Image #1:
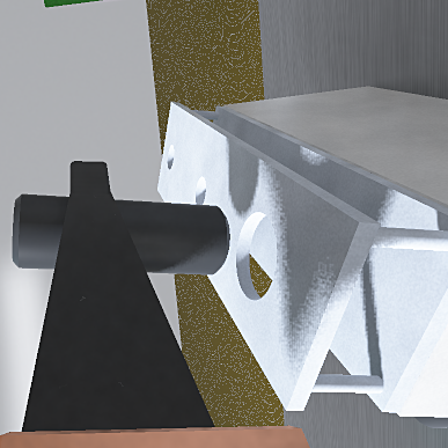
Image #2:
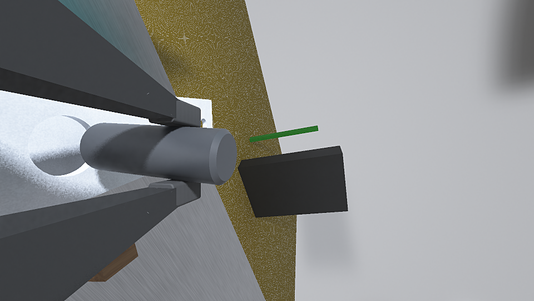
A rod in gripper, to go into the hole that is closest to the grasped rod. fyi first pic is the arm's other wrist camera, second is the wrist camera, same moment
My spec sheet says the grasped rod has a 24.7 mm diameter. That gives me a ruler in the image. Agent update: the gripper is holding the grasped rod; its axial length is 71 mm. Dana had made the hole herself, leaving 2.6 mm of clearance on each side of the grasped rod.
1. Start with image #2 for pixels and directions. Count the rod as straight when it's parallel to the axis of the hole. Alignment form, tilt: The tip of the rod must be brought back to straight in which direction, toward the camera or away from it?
The tip must be brought back 2° toward the camera.
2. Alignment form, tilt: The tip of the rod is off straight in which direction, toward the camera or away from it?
The tip is off straight by 2° away from the camera.
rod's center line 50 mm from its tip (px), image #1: (77, 233)
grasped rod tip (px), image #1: (217, 240)
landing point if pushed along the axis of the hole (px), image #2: (87, 145)
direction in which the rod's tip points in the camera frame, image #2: [-0.96, -0.08, 0.26]
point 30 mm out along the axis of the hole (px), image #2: (118, 149)
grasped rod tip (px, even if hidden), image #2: (103, 146)
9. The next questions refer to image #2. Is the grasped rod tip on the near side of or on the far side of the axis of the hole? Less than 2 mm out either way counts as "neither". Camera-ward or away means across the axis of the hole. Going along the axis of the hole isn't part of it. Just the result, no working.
far side
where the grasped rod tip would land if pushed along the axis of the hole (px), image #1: (245, 242)
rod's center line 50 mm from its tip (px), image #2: (186, 153)
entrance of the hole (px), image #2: (68, 146)
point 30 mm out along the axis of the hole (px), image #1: (168, 251)
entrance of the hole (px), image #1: (254, 256)
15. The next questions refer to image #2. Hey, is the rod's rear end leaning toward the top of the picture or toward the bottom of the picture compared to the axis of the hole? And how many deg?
down, 1 degree
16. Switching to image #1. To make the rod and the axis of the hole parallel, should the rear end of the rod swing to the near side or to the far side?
far side
